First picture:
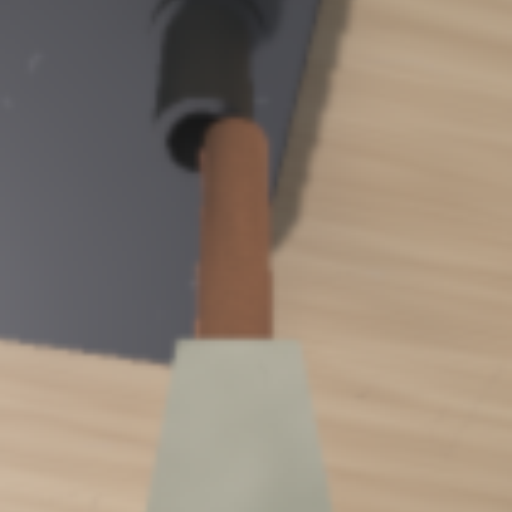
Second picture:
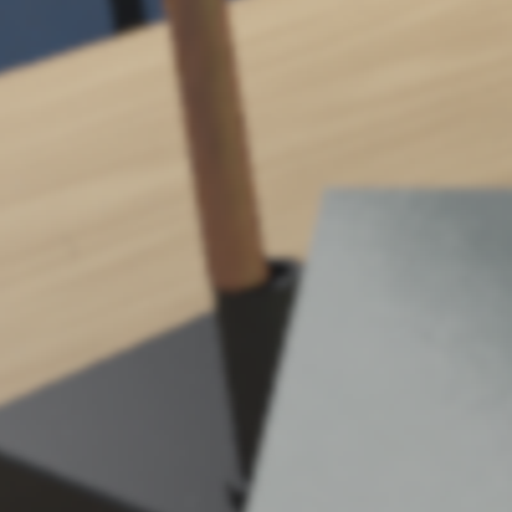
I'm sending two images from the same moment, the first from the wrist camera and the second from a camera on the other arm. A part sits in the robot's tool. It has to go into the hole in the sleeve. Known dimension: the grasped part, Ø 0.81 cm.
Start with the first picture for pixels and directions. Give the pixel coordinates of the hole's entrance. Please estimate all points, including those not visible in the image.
[202, 142]

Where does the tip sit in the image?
[235, 146]

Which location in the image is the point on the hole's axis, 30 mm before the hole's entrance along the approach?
[195, 284]

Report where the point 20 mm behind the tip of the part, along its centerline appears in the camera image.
[235, 236]

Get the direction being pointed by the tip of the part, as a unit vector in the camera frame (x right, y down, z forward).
[0.00, -0.48, 0.88]

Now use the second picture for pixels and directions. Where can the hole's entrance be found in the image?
[258, 273]

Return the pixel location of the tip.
[238, 277]

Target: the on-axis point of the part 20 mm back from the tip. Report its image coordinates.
[216, 133]

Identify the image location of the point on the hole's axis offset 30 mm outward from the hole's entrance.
[226, 58]

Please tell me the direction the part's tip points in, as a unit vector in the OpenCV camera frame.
[0.12, 0.96, 0.24]

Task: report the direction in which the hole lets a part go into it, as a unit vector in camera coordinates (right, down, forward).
[0.12, 0.96, 0.24]

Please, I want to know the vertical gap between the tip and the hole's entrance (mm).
1

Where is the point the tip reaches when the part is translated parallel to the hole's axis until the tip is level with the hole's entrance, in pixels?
[239, 285]

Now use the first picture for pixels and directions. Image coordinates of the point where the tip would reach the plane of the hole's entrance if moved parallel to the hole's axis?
[235, 141]
